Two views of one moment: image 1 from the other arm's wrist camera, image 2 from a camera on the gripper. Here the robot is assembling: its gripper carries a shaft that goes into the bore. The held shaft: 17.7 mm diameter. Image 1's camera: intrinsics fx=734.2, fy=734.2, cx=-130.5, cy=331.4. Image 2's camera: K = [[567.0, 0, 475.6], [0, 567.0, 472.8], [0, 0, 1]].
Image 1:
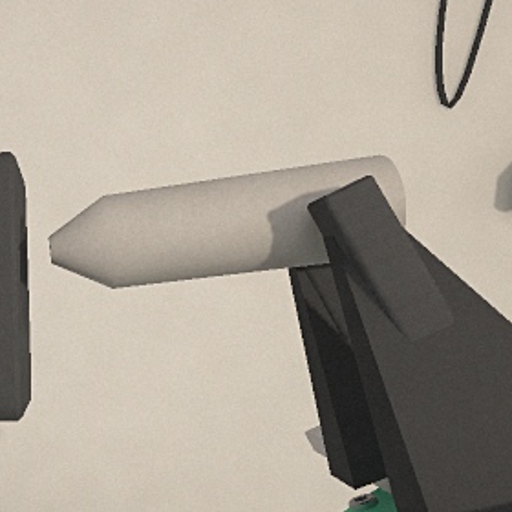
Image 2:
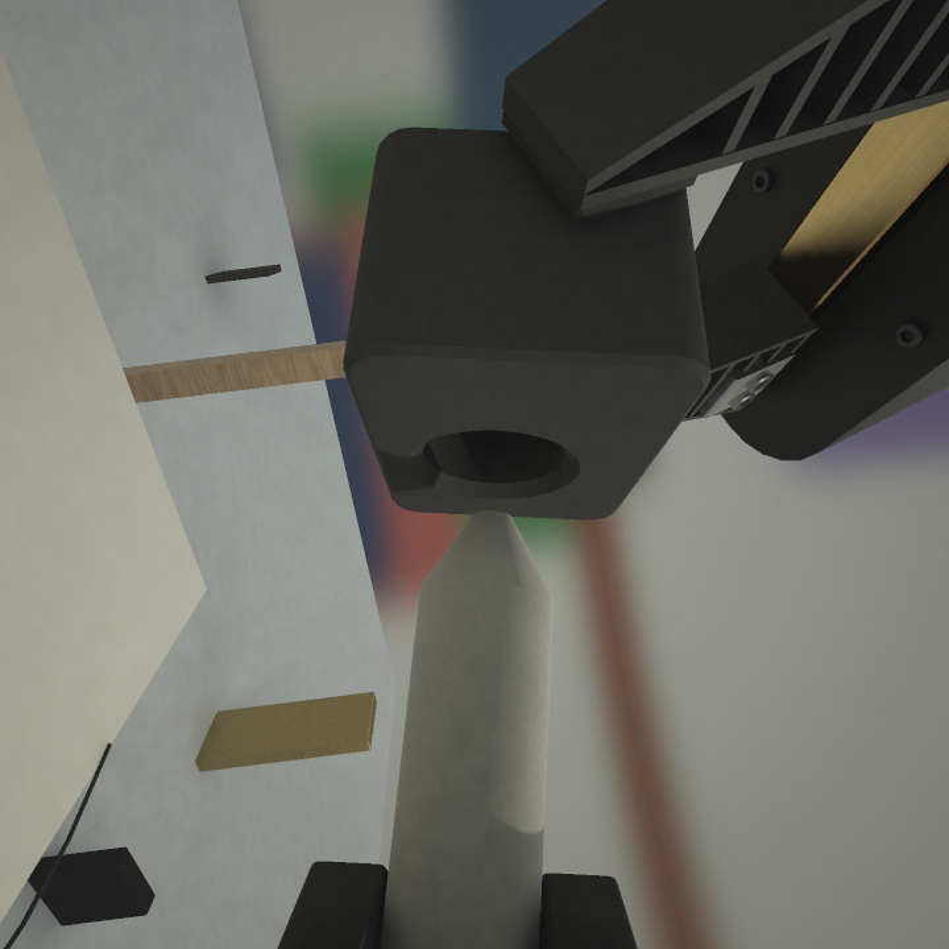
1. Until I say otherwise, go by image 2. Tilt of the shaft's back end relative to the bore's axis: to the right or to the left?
left
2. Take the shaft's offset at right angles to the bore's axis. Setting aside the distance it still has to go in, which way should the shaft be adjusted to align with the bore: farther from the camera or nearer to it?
Nearer
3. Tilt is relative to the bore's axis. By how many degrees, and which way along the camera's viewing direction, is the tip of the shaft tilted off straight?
5° toward the camera
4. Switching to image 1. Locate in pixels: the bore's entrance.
(24,273)
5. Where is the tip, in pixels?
(50,250)
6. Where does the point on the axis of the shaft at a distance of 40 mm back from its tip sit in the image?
(276,219)
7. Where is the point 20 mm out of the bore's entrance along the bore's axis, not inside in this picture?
(132,268)
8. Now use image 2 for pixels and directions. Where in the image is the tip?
(492,515)
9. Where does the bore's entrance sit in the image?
(493,469)
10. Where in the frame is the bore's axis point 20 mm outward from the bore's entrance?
(487,620)
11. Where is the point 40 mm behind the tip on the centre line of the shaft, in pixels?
(467,847)
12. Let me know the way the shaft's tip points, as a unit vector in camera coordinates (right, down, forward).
[0.08, -0.95, 0.31]
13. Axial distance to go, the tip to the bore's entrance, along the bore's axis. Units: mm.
5 mm
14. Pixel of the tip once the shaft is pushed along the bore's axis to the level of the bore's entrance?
(493,481)
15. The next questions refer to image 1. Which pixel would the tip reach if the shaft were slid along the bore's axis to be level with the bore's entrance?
(23,251)
